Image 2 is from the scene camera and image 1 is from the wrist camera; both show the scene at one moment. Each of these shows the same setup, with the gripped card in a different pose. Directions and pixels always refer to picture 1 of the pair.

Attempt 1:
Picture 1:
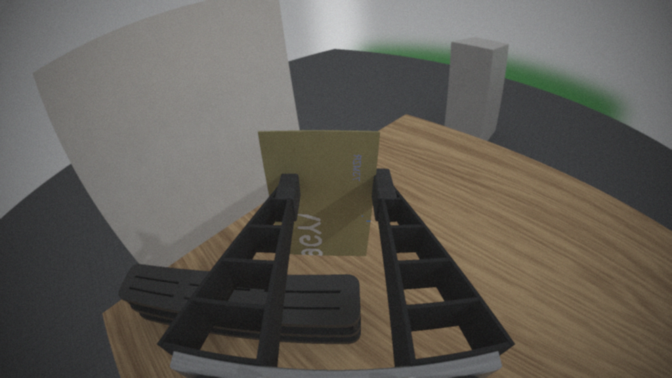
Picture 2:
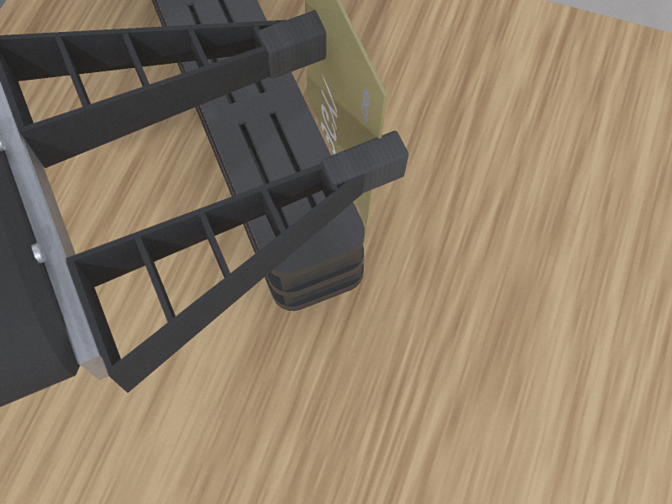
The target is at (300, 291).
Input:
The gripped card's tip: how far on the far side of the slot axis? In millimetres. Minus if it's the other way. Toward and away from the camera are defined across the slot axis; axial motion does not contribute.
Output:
3.3

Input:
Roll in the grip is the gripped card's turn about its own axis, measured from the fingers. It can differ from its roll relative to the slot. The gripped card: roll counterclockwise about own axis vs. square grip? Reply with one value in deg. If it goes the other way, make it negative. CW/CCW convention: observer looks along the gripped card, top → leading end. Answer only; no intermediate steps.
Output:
-1

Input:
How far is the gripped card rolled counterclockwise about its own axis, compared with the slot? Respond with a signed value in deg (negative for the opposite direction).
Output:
0
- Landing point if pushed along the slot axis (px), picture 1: (328, 279)

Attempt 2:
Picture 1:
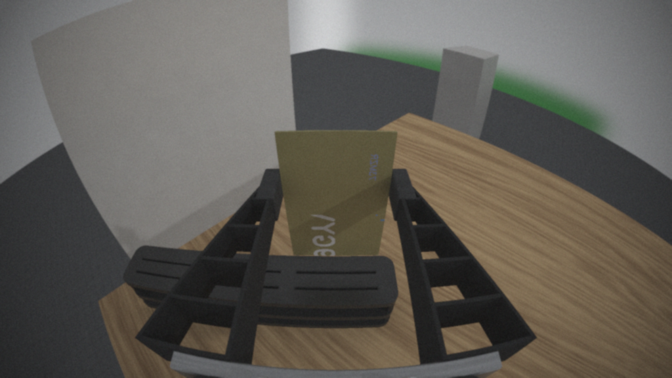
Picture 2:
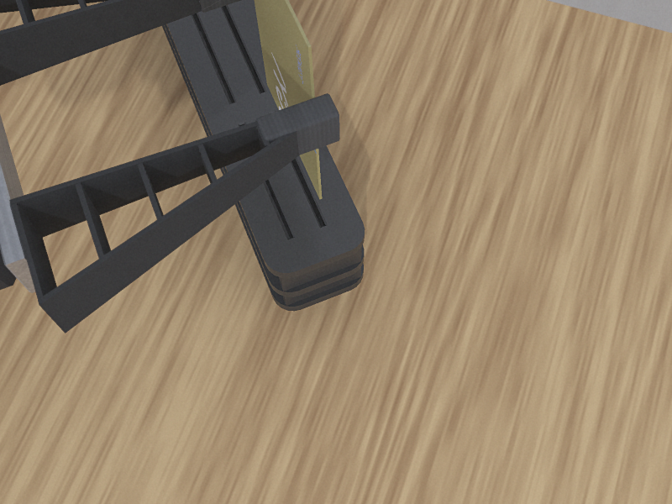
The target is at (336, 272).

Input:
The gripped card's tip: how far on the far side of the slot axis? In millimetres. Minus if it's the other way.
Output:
0.0

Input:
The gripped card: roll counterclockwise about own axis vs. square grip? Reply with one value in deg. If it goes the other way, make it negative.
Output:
0

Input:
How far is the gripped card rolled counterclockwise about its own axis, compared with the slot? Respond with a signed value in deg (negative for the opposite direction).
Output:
0

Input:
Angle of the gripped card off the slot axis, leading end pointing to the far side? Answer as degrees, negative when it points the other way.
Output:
0
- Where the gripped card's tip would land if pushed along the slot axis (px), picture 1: (336, 272)

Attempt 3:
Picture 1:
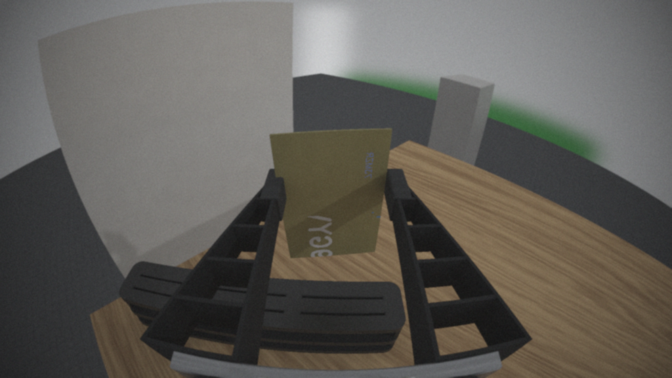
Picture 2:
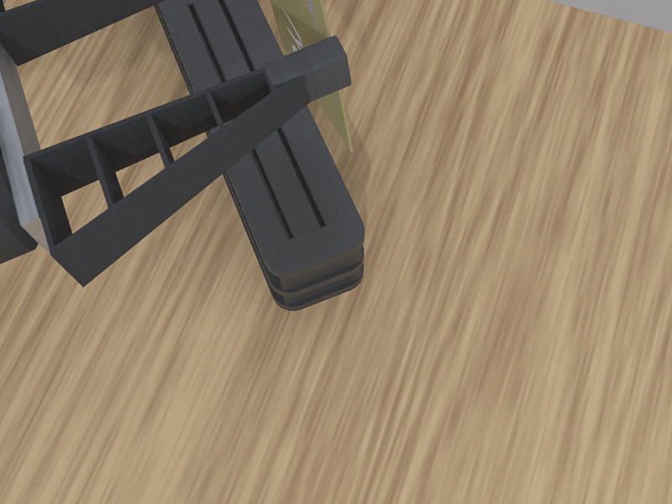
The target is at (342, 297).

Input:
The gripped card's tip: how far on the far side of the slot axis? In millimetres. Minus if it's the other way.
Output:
12.2

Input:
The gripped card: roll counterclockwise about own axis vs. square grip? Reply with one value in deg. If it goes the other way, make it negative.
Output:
6

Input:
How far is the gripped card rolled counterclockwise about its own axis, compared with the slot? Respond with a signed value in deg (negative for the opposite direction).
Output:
6

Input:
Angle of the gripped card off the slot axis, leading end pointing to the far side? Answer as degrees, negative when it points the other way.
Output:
6
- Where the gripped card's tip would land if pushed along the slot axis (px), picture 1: (331, 282)

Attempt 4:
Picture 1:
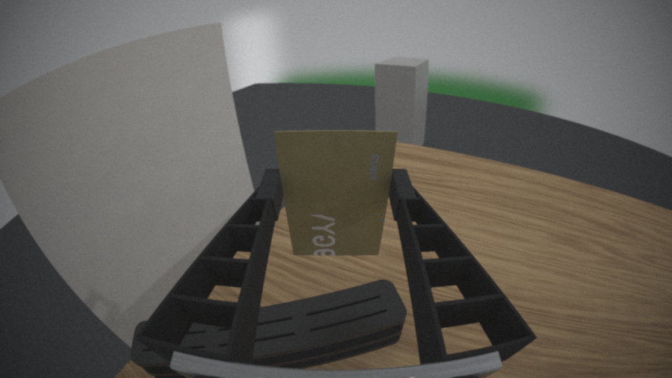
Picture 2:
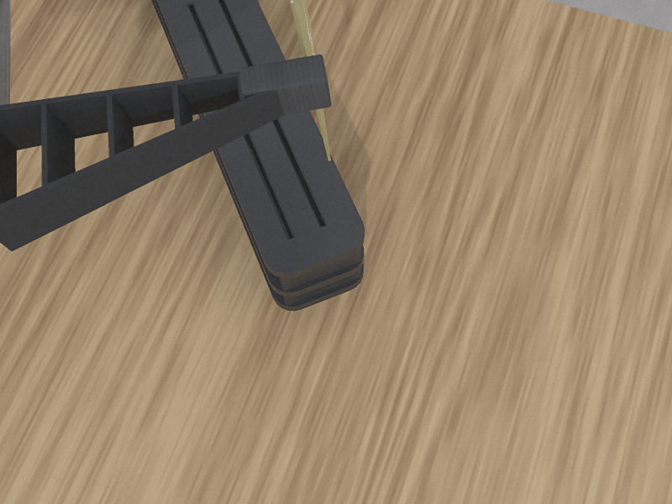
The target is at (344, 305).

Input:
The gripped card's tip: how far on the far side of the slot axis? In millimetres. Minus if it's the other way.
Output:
11.1

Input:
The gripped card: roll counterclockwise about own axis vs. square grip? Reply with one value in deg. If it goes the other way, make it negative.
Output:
0

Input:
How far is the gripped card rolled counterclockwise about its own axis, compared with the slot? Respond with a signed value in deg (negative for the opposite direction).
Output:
-15

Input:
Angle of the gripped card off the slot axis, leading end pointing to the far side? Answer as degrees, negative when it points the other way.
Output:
5
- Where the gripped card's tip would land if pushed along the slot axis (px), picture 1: (339, 293)

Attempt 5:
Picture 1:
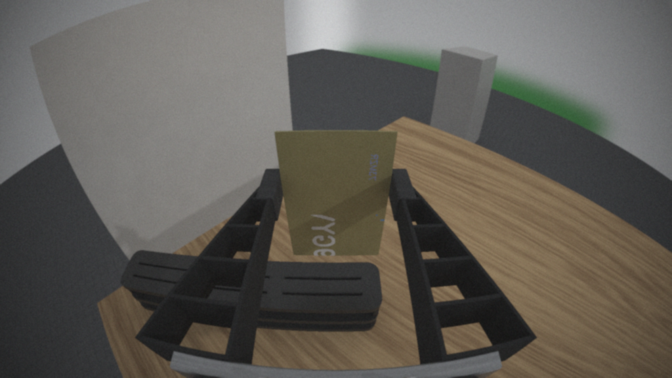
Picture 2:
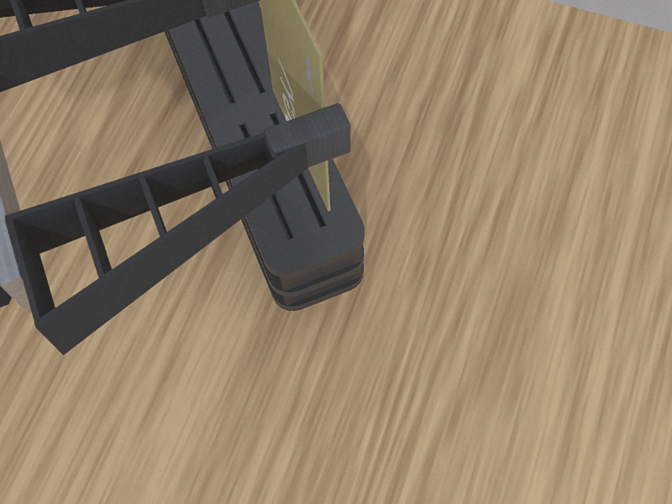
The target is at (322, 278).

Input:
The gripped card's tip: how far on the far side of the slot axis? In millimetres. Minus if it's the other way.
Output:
-0.9

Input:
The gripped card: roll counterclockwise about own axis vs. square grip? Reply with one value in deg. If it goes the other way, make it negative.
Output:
0

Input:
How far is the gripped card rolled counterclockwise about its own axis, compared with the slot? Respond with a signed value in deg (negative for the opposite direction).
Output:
0

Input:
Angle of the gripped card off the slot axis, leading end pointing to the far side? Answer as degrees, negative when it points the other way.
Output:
0
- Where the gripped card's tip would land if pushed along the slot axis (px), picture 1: (335, 278)
